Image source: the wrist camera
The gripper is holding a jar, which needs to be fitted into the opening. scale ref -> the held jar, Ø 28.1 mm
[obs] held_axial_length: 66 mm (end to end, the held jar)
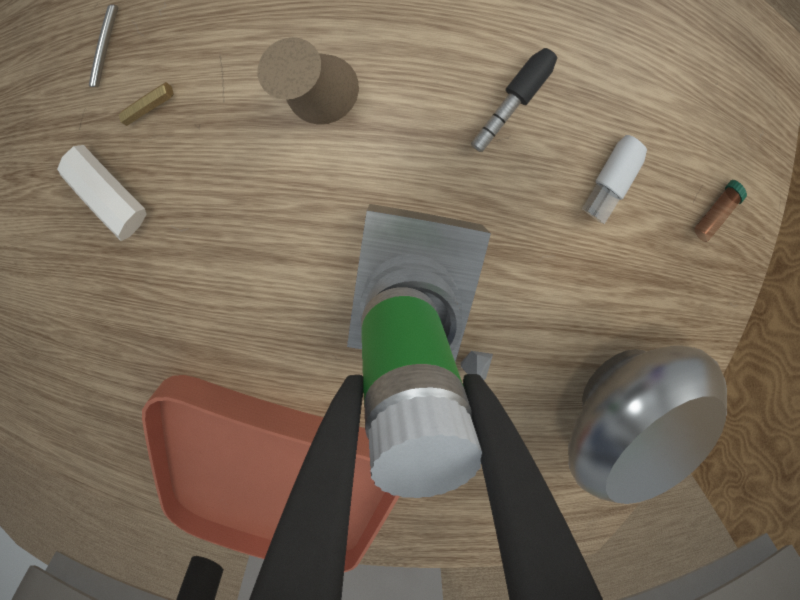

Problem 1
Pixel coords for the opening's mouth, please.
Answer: [412, 328]
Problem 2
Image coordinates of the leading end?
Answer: [399, 318]
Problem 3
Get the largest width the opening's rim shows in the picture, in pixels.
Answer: 78 px
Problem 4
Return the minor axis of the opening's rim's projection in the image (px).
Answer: 68 px
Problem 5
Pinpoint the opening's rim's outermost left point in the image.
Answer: [373, 330]
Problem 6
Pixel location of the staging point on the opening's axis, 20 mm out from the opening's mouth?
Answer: [414, 356]
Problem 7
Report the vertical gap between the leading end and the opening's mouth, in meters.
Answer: 0.0018 m
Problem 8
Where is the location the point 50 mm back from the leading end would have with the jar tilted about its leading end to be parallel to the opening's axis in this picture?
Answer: [400, 407]
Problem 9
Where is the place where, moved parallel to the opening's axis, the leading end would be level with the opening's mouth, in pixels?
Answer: [399, 316]
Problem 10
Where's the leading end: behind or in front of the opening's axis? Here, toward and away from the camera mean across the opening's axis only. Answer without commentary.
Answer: in front
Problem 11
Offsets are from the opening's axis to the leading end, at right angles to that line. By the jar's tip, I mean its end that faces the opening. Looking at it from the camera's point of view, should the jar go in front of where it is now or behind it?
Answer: behind
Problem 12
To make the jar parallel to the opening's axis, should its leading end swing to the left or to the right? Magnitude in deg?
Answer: right, 5°
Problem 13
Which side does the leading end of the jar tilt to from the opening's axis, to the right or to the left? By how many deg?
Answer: left, 5°
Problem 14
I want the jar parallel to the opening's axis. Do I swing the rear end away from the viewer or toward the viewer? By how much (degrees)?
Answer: toward, 6°
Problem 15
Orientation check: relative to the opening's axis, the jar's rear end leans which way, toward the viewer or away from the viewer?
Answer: away
